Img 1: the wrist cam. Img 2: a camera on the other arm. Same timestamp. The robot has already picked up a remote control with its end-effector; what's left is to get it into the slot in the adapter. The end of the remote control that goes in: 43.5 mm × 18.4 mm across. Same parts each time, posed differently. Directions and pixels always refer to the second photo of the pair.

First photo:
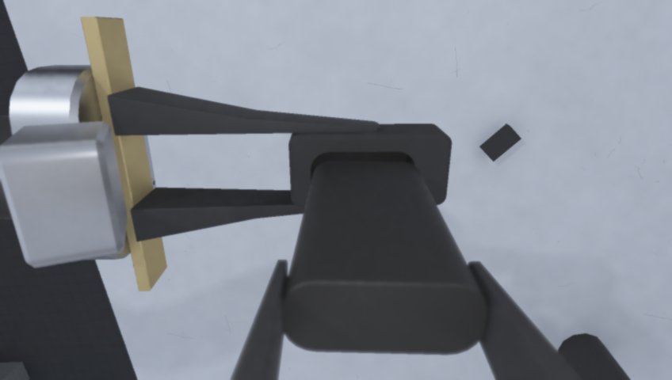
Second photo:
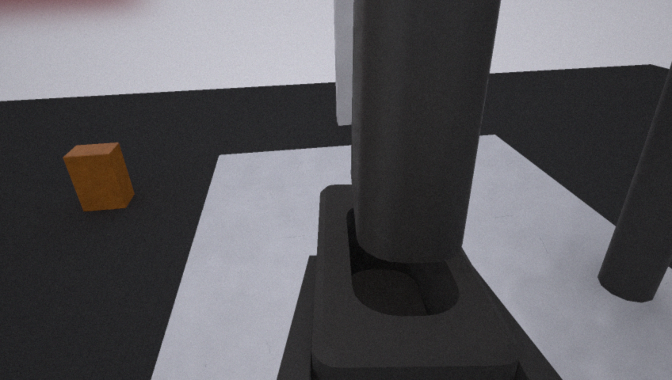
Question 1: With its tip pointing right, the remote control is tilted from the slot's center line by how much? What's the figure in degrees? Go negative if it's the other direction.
0

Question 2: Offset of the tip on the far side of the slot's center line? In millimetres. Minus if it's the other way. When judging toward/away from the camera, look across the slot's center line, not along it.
0.6

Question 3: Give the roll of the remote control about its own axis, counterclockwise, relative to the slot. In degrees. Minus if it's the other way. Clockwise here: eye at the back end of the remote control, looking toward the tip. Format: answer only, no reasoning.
-1

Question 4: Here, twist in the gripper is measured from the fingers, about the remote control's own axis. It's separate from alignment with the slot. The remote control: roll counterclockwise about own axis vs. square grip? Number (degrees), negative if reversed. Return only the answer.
1

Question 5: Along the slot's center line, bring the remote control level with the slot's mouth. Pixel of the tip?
(394, 245)

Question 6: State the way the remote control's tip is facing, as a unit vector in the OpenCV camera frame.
[0.00, 0.90, 0.43]

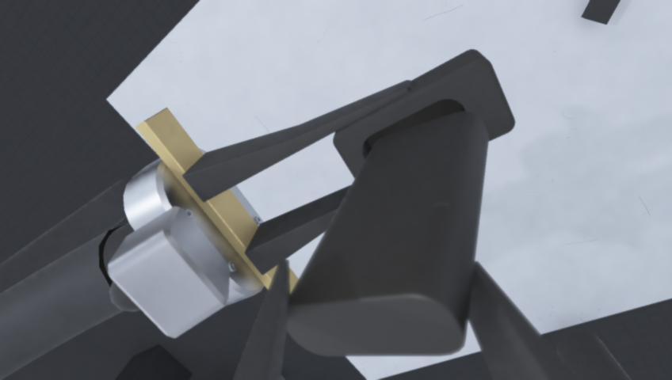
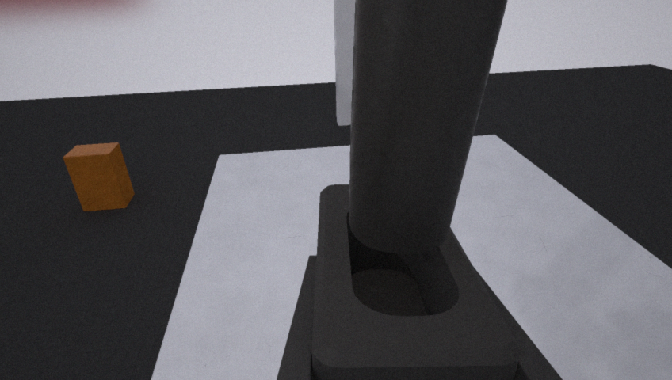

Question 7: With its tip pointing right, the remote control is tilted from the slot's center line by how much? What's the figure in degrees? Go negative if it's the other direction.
-3

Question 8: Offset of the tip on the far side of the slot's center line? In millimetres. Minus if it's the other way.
4.5

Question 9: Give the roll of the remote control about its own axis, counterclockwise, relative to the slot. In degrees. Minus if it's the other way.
-3

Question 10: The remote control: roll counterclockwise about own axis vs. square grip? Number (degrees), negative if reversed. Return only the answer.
32

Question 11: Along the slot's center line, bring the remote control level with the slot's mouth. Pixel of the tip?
(389, 235)

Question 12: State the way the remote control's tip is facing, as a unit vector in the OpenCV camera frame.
[-0.01, 0.79, 0.62]
